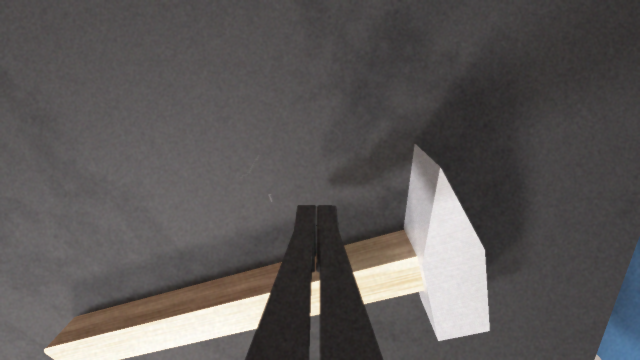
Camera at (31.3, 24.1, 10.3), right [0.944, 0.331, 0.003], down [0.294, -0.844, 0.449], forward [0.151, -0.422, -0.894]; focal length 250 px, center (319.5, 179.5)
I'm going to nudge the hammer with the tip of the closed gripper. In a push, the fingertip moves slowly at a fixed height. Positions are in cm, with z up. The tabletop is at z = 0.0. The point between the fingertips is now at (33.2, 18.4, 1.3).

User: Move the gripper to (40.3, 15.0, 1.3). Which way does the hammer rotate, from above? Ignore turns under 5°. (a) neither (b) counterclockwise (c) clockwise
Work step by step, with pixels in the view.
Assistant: The push goes from (316, 211) to (422, 299).
In the view, it goes mostly right.
The center of mass is at (412, 268).
The push's line passes below the center of mass.
Pushing right, below the center of mass, turns it counterclockwise.
Answer: b

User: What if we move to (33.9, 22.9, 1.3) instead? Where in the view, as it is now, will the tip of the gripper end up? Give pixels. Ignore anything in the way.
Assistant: (376, 116)
